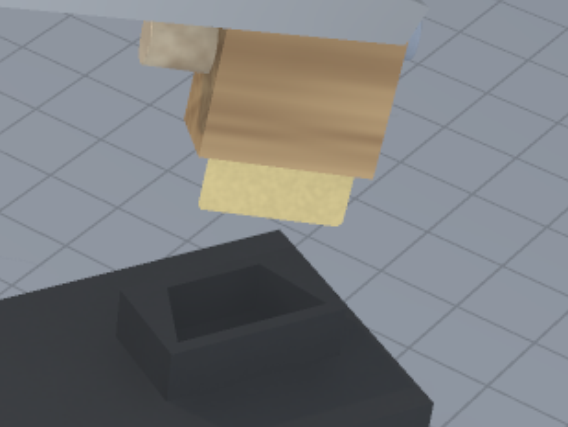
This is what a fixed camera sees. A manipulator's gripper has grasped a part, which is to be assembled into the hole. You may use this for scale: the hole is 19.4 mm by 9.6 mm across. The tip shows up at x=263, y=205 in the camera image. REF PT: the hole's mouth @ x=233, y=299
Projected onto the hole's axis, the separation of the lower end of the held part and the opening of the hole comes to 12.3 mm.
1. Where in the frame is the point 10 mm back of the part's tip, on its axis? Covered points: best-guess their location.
x=283, y=122
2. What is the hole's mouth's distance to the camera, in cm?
31.2 cm
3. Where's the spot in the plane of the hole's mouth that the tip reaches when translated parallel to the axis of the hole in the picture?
x=252, y=292
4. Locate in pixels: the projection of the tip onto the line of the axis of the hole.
x=244, y=211
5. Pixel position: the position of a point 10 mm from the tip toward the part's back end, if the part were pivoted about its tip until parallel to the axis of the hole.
x=273, y=131
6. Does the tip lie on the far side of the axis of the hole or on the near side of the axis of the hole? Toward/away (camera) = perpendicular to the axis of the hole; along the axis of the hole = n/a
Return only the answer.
far side
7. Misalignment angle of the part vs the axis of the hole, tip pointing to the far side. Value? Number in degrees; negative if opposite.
-15
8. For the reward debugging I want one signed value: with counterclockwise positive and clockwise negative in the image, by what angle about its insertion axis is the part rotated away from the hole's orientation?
-21°
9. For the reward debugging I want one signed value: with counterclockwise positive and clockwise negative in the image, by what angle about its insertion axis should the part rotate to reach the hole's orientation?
21°
